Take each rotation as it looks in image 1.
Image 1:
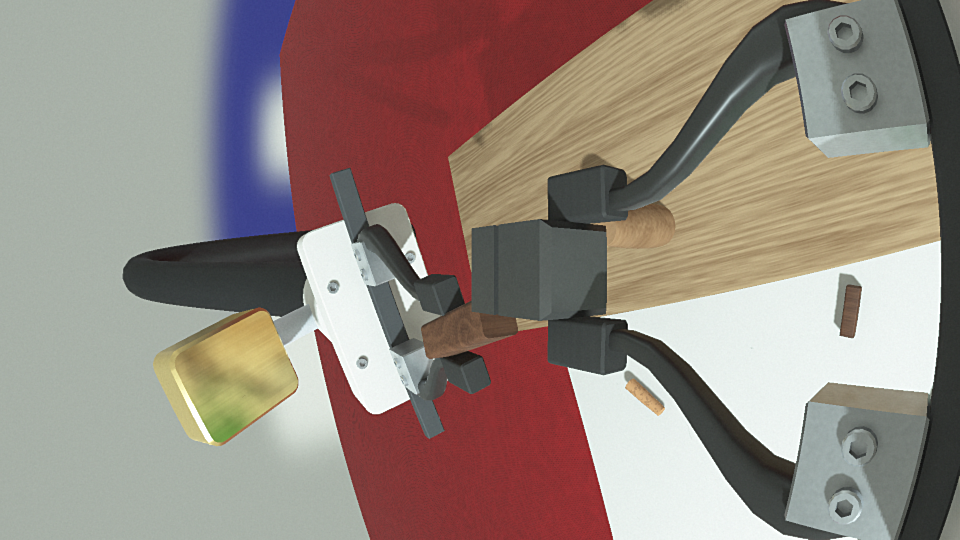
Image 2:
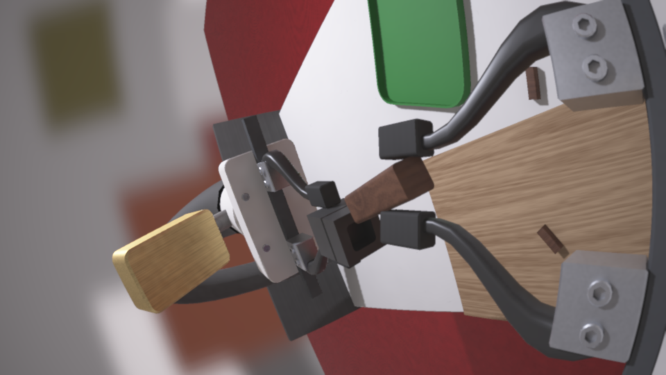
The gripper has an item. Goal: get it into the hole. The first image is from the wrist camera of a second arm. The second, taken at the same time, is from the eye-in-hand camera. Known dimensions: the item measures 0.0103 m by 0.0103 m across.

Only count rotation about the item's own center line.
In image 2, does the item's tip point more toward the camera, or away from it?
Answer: Away

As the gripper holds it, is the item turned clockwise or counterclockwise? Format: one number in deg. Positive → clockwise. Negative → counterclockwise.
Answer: 19.5

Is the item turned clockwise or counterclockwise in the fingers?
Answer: Clockwise
